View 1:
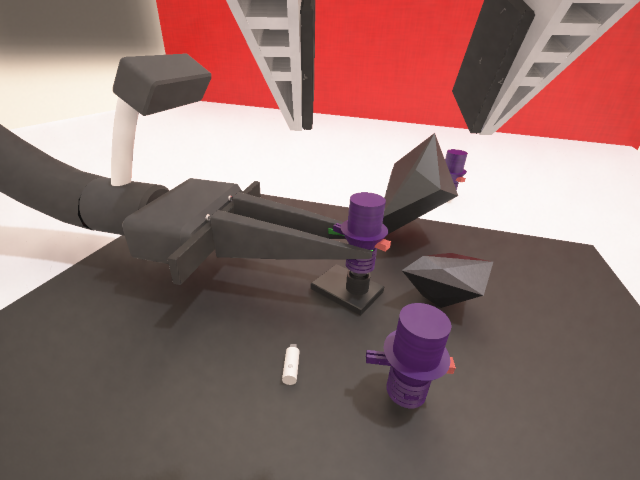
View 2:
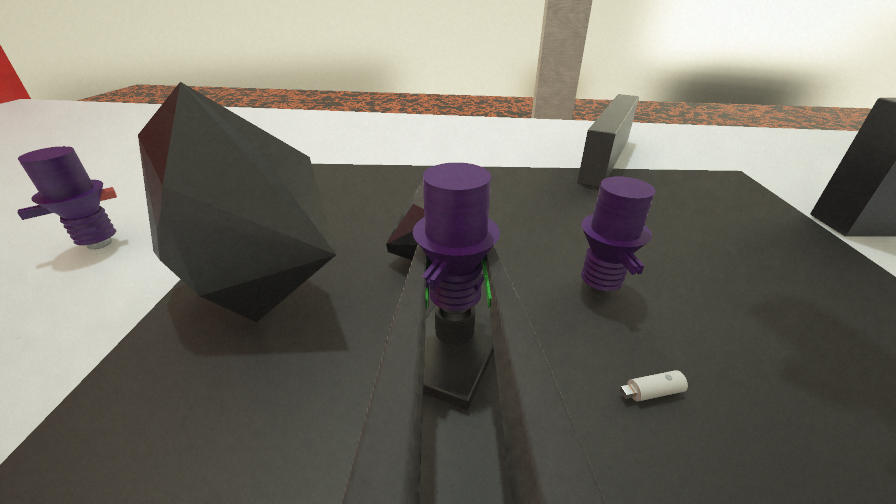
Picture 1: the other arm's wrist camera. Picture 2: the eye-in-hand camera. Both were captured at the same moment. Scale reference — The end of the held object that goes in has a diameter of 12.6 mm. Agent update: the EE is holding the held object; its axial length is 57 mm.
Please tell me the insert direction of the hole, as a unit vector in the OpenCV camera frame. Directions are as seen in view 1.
[-0.02, 0.86, 0.52]
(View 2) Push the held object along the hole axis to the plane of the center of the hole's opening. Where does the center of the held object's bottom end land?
[455, 308]
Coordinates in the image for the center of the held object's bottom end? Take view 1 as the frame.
[359, 271]
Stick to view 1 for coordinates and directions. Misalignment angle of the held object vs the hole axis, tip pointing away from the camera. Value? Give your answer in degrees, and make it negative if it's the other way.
0
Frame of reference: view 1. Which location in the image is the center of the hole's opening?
[358, 274]
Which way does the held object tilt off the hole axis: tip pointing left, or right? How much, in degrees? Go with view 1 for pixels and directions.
0 degrees
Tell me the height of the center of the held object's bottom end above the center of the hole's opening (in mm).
2 mm
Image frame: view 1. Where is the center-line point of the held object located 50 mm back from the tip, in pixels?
[366, 209]
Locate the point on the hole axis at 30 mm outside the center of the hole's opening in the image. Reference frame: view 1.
[362, 239]
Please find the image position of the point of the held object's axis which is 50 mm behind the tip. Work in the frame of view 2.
[456, 195]
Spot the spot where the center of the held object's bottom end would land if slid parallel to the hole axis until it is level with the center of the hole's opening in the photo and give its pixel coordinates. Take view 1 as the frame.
[358, 274]
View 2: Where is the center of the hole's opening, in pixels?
[455, 308]
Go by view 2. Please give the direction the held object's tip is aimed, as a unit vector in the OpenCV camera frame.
[0.00, 0.83, 0.56]
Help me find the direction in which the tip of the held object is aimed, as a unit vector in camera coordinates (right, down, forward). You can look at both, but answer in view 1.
[-0.02, 0.86, 0.52]
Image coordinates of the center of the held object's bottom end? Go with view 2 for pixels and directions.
[455, 304]
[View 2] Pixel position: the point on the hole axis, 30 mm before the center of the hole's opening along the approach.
[455, 249]
